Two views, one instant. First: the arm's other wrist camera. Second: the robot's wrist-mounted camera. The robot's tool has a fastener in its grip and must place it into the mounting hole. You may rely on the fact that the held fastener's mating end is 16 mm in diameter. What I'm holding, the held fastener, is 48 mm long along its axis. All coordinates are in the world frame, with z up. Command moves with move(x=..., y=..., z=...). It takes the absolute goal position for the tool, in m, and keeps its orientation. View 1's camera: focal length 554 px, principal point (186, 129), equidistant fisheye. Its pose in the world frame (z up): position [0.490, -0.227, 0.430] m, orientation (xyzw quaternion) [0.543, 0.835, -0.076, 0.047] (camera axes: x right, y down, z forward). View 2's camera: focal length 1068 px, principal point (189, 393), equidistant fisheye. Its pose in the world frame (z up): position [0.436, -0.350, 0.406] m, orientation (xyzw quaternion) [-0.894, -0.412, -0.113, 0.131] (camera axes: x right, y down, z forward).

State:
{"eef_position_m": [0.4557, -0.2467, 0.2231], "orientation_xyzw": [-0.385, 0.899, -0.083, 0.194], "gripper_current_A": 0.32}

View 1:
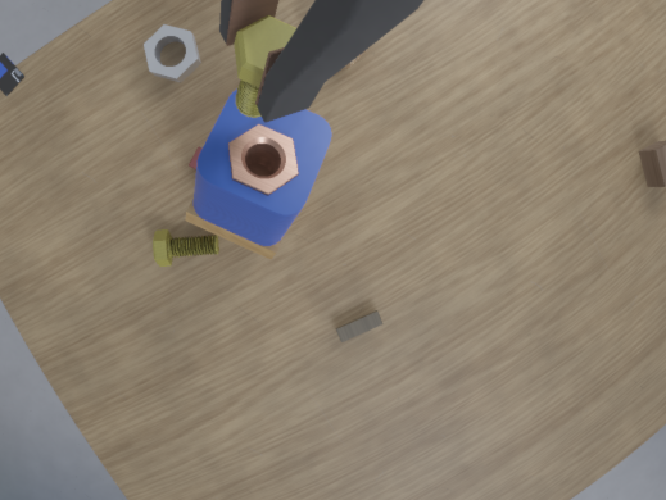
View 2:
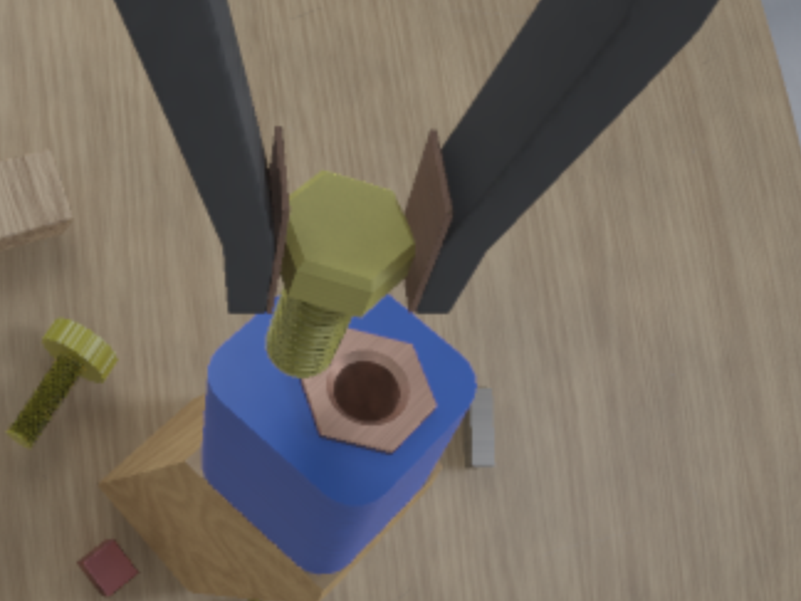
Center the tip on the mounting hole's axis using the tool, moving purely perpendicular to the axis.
move(x=0.4678, y=-0.2328, z=0.2286)
